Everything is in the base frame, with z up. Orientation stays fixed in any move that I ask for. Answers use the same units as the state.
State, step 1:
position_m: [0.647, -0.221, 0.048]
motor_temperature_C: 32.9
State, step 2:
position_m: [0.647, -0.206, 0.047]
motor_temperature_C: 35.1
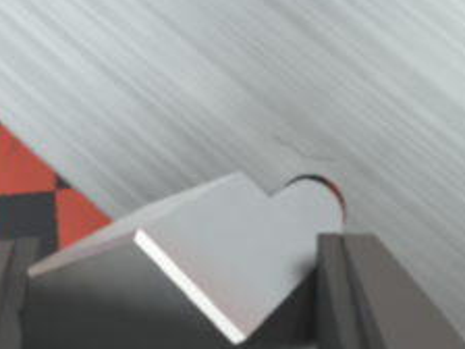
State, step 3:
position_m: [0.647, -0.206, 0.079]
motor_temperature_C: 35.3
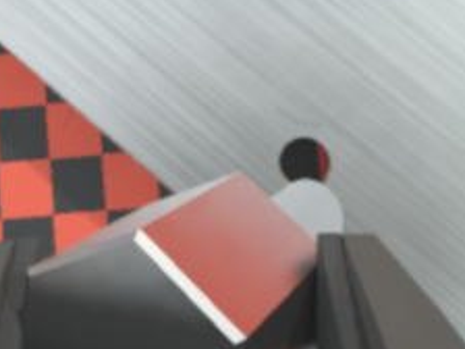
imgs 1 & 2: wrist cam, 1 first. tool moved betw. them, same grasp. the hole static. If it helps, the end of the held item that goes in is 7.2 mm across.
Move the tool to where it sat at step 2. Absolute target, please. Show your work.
Now at [0.647, -0.206, 0.079]
Move by [0.000, 0.000, -0.032]
x: 0.647 + 0.000 = 0.647
y: -0.206 + 0.000 = -0.206
z: 0.079 - 0.032 = 0.047
Answer: [0.647, -0.206, 0.047]
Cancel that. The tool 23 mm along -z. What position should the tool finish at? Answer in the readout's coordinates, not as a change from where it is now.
[0.647, -0.206, 0.056]
